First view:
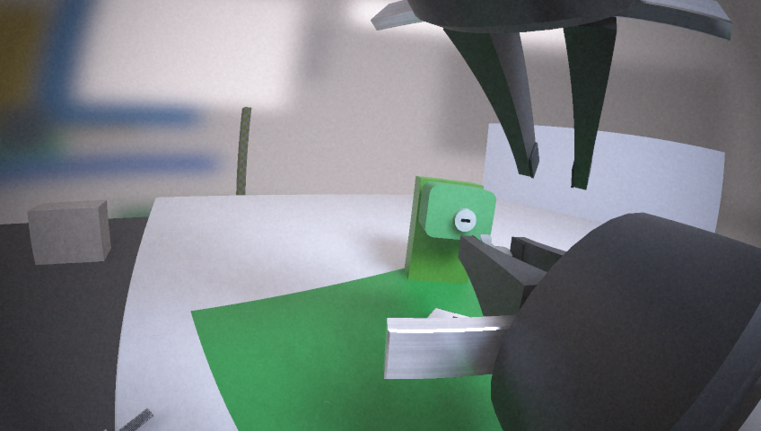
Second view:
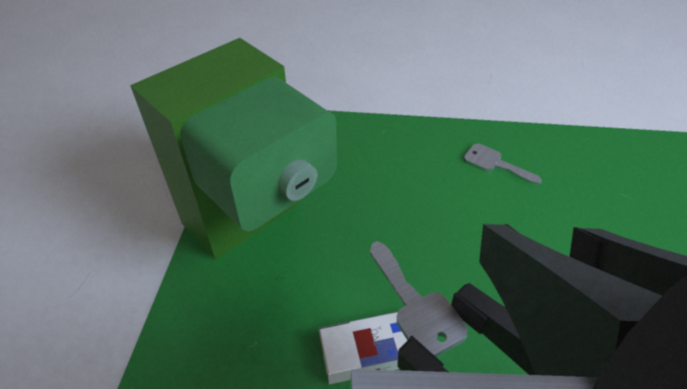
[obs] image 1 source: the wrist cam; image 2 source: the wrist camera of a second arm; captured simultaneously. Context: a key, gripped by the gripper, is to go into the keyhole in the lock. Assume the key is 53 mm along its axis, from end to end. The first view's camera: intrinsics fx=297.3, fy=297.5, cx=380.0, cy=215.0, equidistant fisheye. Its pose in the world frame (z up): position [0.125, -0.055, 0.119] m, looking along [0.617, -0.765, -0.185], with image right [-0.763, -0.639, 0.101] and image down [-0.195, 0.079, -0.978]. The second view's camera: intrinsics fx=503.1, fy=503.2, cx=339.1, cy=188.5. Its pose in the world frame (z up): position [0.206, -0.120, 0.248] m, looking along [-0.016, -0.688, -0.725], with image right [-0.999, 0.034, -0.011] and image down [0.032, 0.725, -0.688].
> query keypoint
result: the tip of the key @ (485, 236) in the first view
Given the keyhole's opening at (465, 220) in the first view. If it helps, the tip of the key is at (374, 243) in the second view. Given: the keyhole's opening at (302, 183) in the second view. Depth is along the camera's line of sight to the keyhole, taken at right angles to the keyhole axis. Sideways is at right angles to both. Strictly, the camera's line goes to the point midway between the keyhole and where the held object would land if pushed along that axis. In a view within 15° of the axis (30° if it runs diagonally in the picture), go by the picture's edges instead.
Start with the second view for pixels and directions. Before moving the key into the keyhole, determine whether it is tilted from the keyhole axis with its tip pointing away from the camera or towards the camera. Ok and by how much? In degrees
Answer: away, 8 degrees

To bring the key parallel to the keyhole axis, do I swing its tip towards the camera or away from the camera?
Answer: towards

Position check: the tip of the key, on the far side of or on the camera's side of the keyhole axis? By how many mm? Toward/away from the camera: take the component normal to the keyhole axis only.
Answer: far side, 1 mm

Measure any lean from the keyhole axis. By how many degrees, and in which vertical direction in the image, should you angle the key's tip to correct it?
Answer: 14° down

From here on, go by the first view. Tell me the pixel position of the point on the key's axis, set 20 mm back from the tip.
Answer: (488, 243)

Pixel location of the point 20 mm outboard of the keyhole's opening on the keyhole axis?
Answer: (473, 225)

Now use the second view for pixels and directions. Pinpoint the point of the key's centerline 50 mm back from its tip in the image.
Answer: (442, 341)

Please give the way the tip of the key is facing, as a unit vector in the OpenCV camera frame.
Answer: [-0.45, -0.64, 0.62]

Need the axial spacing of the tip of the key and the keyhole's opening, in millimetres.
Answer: 48 mm

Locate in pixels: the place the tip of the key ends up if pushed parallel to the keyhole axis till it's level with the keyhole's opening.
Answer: (302, 184)

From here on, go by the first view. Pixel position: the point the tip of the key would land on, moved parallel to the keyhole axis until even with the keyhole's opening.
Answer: (465, 221)

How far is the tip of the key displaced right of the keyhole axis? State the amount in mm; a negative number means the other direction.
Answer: 0
